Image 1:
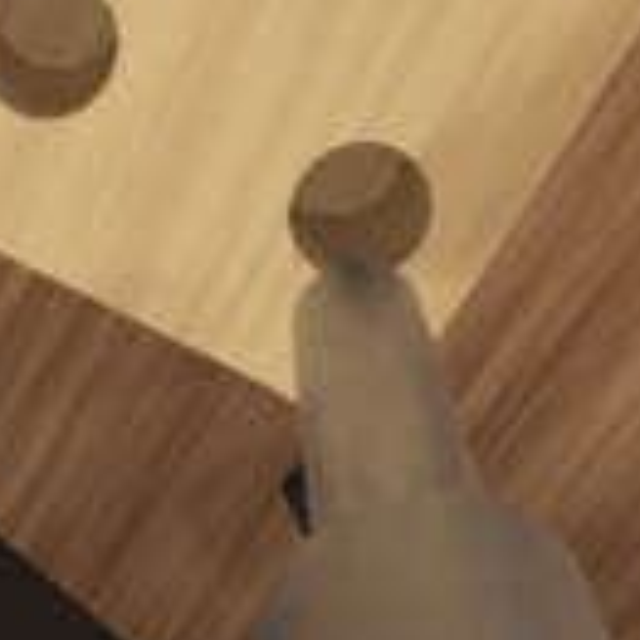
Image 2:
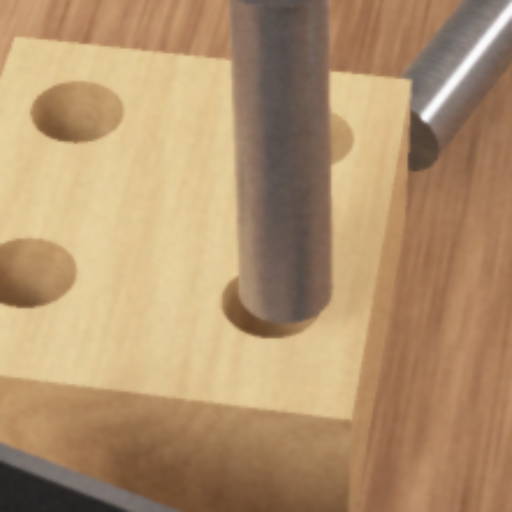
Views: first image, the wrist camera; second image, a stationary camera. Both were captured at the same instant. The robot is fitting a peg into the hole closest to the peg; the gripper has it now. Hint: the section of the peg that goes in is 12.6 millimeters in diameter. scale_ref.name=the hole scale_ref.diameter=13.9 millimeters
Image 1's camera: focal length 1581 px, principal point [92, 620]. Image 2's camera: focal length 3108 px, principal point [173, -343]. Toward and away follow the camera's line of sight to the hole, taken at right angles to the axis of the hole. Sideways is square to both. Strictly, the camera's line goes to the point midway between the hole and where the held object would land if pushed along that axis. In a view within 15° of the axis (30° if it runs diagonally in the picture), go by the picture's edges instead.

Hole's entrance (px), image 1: [360, 213]
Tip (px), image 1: [357, 325]
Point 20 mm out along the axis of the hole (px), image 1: [385, 279]
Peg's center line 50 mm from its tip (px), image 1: [412, 584]
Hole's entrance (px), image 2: [271, 302]
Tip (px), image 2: [285, 289]
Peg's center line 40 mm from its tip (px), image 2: [280, 59]
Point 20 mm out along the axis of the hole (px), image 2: [272, 192]
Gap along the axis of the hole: 9.8 mm
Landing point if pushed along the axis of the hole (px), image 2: [285, 342]
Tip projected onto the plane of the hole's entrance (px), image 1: [346, 290]
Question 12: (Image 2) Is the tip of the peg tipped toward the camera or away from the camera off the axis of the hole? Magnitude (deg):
Away, 1 degree
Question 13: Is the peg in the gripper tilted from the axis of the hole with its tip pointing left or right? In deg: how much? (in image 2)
Right, 2 degrees
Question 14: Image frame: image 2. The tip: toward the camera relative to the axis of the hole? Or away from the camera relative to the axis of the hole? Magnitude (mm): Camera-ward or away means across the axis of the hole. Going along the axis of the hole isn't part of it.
Toward, 7.6 mm
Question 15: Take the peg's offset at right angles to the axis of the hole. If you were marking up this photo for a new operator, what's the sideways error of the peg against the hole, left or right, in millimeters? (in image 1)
Left, 3.6 mm
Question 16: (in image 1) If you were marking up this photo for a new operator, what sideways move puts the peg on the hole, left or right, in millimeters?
Right, 3.6 mm
